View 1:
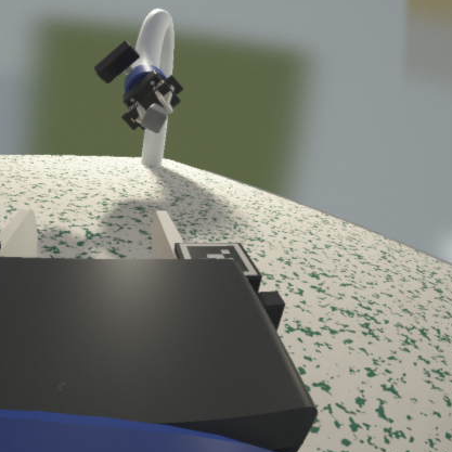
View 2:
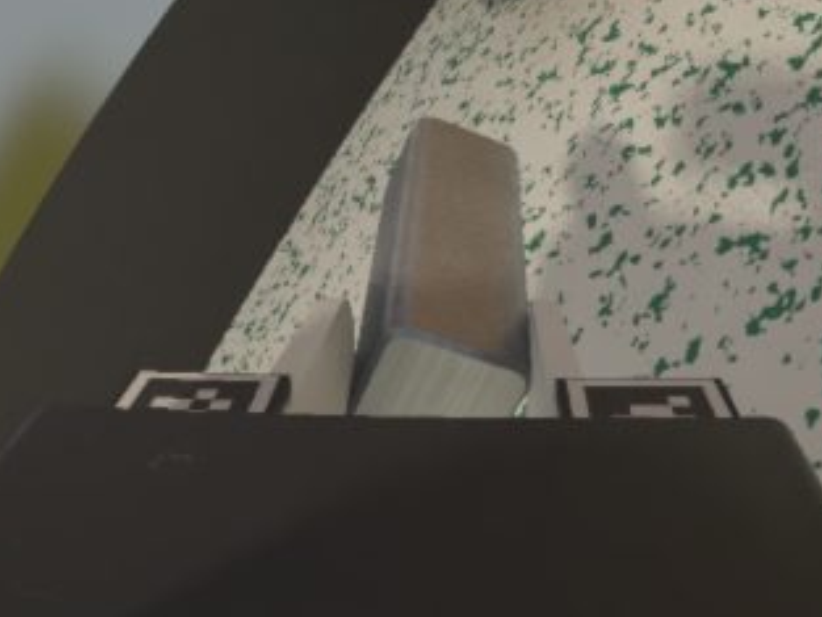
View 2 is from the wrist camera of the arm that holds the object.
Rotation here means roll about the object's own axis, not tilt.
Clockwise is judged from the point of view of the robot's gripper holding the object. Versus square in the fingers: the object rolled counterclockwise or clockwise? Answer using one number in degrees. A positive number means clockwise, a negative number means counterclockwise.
23
